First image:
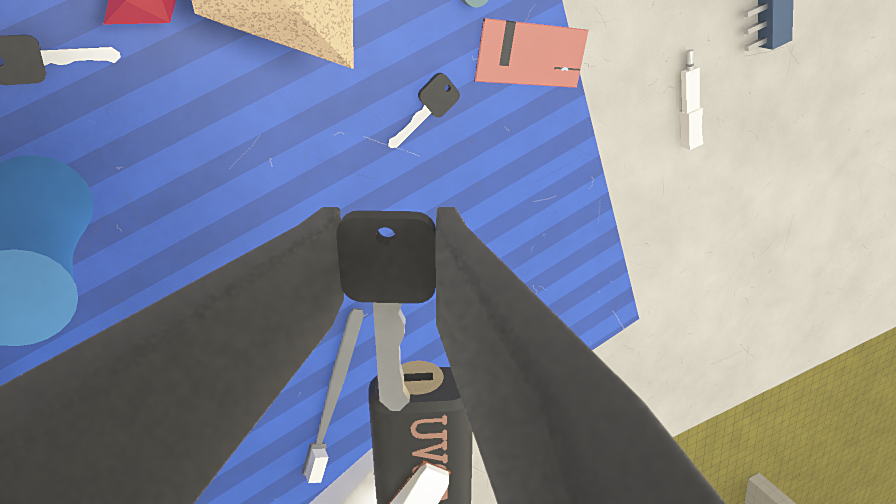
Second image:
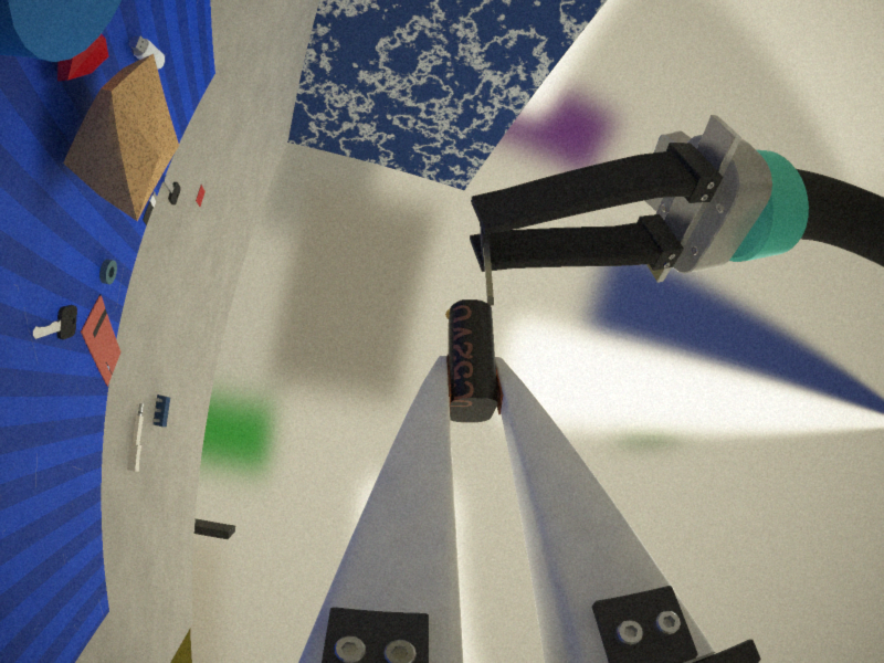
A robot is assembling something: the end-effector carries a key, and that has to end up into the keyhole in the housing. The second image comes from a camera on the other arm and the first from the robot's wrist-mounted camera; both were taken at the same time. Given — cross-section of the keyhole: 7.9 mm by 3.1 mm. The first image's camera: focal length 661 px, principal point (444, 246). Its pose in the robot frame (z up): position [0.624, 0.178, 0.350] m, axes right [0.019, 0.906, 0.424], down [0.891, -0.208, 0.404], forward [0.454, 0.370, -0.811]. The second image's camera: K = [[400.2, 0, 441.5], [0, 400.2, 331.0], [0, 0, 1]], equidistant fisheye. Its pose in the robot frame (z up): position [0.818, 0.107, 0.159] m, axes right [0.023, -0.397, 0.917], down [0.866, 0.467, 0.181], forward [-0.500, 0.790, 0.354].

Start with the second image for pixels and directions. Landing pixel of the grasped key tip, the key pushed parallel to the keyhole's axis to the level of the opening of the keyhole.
(490, 307)
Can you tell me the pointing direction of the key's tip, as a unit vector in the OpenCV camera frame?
[-0.01, 0.86, -0.51]
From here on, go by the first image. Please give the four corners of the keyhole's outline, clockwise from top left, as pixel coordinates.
(402, 373), (432, 372), (433, 380), (402, 381)
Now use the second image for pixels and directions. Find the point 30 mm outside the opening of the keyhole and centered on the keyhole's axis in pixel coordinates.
(460, 258)
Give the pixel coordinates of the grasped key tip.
(490, 307)
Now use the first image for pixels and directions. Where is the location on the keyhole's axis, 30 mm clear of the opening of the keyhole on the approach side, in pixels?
(414, 277)
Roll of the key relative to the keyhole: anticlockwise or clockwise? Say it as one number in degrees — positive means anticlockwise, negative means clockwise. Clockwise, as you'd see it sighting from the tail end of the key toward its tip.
-7
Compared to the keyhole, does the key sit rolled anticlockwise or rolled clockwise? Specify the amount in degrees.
7 degrees clockwise
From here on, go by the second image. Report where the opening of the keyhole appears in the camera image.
(461, 314)
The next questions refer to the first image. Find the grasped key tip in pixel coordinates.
(395, 407)
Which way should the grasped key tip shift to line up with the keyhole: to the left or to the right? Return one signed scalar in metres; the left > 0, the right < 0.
-0.0057
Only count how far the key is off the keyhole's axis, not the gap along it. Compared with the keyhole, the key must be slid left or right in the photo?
Right
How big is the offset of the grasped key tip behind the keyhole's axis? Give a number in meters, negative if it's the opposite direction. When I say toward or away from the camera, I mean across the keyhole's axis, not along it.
-0.0109
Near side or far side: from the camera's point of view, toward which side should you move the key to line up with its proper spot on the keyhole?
Far side
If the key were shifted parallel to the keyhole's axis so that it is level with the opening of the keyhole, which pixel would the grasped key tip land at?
(395, 407)
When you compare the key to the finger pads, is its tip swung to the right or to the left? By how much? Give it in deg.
0 degrees
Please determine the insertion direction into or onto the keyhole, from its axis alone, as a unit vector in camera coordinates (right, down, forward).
[0.01, 0.88, 0.48]
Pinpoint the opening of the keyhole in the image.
(417, 377)
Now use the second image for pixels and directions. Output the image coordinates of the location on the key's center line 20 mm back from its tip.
(487, 268)
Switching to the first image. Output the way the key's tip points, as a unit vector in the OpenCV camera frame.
[0.01, 0.88, 0.48]
